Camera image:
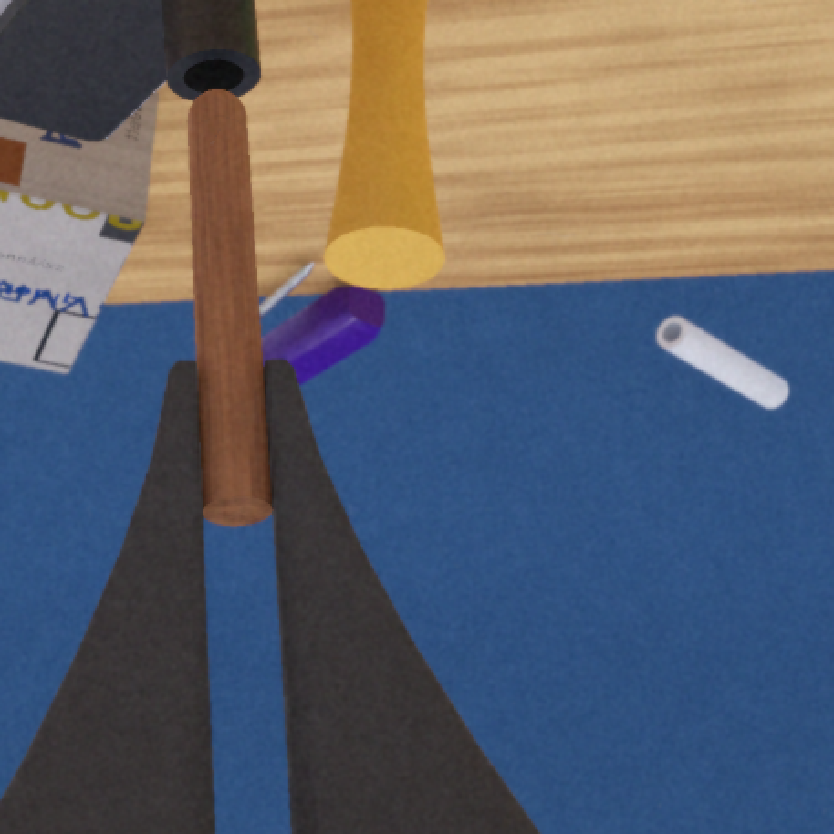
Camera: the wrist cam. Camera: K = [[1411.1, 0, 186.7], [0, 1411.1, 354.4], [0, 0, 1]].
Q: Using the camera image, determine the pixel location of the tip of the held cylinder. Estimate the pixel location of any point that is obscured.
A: x=216, y=97
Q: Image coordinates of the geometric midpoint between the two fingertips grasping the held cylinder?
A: x=230, y=369
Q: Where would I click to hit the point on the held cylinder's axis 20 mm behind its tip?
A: x=223, y=246
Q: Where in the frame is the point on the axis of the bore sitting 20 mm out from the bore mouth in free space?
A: x=225, y=237
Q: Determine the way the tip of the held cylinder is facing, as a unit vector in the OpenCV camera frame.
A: [-0.03, -0.86, 0.52]
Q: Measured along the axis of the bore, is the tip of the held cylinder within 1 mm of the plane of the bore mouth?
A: no
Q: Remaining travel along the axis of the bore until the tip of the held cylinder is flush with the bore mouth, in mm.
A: 3.5 mm
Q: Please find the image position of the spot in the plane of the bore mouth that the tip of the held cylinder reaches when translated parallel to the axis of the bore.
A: x=214, y=70
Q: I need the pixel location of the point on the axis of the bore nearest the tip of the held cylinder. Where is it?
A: x=215, y=103
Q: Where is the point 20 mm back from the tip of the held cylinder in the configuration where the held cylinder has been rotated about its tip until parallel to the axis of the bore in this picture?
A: x=228, y=261
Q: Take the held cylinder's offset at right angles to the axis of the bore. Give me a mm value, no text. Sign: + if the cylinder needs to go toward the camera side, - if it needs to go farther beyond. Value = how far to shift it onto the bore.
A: -1.3
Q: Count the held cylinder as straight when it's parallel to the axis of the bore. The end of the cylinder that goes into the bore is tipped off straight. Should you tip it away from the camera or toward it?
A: toward
